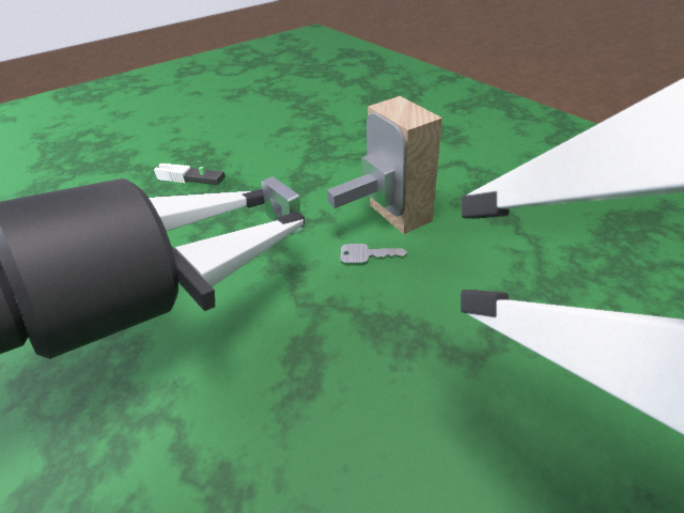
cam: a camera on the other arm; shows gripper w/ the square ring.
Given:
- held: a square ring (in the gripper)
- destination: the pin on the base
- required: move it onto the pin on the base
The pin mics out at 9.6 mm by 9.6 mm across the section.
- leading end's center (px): x=287, y=203
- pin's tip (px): x=330, y=199
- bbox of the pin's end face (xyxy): [326, 189, 335, 208]
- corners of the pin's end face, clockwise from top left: x=326, y=189, x=333, y=196, x=335, y=208, x=327, y=201
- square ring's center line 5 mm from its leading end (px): x=281, y=206
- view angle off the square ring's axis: 64°
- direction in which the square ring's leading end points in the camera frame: [0.74, -0.46, 0.48]

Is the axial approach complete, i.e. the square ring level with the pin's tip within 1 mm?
no
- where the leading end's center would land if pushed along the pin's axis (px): x=327, y=187

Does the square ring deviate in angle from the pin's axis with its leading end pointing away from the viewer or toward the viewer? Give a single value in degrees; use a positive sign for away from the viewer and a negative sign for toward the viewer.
10

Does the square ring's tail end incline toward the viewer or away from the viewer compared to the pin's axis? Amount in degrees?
10° toward

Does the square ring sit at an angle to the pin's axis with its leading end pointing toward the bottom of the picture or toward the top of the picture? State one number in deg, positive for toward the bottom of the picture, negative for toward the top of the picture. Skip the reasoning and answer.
-6

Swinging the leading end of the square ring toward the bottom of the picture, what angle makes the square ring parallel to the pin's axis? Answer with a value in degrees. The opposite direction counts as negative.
6

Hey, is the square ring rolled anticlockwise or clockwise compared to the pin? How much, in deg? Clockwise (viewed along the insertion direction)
4° clockwise

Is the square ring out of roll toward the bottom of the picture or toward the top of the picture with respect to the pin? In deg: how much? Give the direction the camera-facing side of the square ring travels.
4° down

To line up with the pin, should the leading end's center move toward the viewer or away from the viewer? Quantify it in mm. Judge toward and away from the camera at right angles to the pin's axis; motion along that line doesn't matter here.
1.5 mm away

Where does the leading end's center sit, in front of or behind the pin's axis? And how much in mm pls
1.5 mm in front
